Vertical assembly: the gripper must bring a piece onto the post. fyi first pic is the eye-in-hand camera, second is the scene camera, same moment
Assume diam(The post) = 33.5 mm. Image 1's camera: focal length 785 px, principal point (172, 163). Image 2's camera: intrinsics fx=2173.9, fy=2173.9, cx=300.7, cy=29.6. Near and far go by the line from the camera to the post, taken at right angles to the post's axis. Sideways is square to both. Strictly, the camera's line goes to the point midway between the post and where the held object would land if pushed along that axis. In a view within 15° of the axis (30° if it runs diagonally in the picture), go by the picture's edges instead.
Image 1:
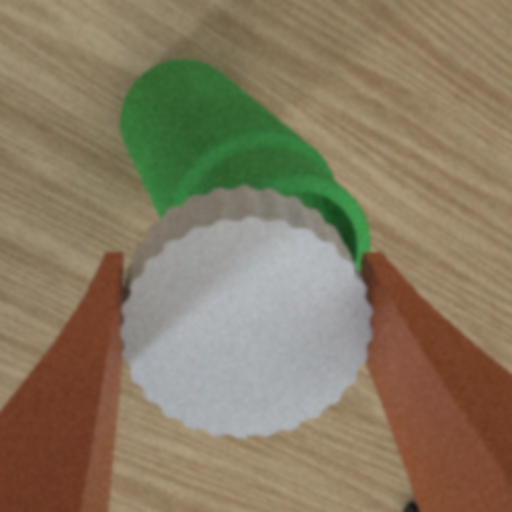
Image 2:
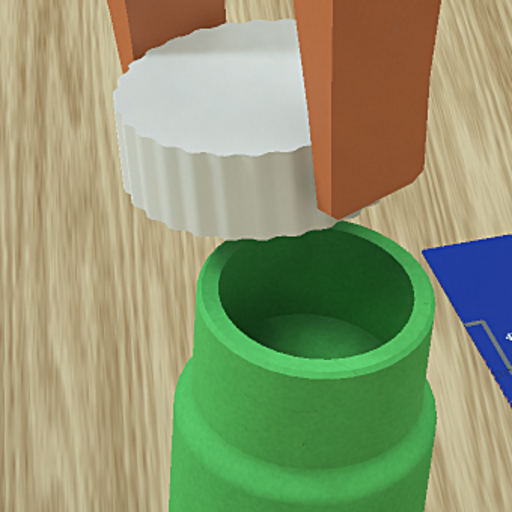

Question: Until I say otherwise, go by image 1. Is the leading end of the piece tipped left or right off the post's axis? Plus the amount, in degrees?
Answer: right, 10°
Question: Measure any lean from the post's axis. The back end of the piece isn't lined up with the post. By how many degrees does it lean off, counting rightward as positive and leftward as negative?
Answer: -10°
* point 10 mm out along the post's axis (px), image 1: (309, 282)
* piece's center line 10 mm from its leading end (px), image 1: (244, 323)
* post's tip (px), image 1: (290, 258)
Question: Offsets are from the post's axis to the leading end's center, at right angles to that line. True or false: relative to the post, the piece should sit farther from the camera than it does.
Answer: True
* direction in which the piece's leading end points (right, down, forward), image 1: [0.00, -0.33, 0.94]
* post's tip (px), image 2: (316, 290)
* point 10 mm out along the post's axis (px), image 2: (321, 236)
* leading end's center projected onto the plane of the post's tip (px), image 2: (258, 235)
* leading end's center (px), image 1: (239, 293)
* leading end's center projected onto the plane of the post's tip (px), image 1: (220, 260)
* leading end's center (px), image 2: (263, 164)
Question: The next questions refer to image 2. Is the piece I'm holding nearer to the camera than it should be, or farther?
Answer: It's farther than it should be.
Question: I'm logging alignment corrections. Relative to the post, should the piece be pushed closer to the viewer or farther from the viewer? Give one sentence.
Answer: It should be pushed closer to the viewer.
